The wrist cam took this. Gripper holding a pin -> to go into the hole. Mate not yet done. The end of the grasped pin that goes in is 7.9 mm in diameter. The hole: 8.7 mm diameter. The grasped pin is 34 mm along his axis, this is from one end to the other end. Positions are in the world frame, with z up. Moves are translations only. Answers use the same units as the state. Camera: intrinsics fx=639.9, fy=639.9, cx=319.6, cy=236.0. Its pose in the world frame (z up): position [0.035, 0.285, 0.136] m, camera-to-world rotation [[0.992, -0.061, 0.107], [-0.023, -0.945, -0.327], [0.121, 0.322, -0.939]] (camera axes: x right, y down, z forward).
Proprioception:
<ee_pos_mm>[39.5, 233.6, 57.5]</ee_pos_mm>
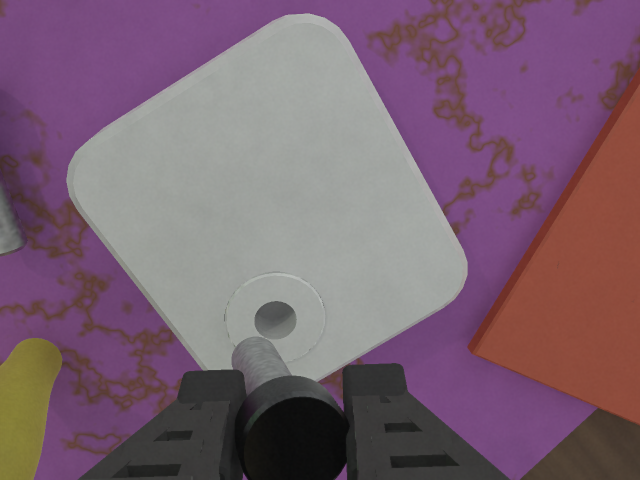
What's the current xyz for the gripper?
[39.5, 233.6, 57.5]
